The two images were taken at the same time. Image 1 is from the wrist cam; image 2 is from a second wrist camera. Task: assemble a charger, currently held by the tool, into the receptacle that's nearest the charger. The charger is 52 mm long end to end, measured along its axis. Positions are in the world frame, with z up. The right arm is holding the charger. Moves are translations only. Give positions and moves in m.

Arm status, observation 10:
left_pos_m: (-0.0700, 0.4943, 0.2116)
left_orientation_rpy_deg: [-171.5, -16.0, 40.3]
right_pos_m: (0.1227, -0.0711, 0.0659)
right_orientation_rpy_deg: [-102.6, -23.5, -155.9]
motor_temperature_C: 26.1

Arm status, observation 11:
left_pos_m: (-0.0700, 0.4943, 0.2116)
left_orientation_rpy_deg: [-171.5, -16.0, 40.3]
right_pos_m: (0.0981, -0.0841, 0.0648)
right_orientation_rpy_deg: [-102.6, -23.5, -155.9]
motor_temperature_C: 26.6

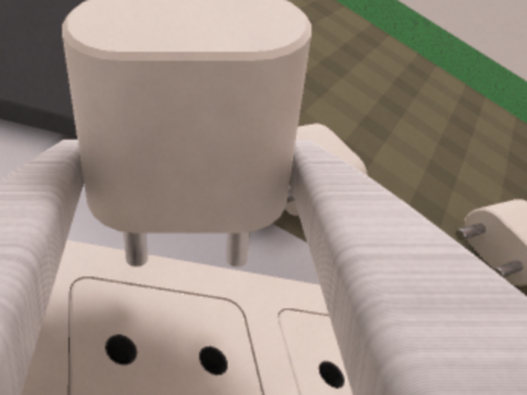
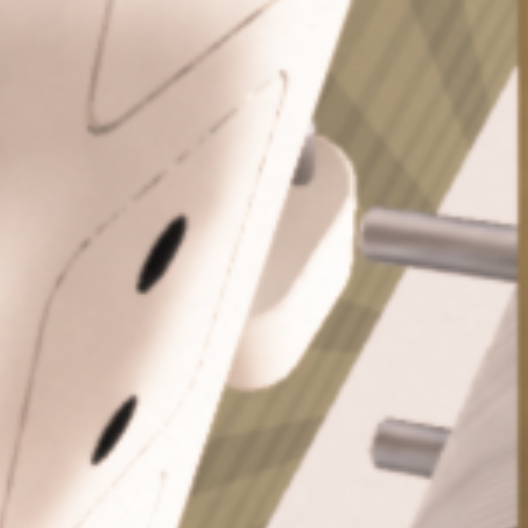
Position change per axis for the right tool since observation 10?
(-0.0246, -0.0130, -0.0011)

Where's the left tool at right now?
(-0.0700, 0.4943, 0.2116)

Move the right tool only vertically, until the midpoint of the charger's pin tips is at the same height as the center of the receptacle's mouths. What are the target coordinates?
(0.0981, -0.0841, 0.0507)

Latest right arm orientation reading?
[-102.6, -23.5, -155.9]
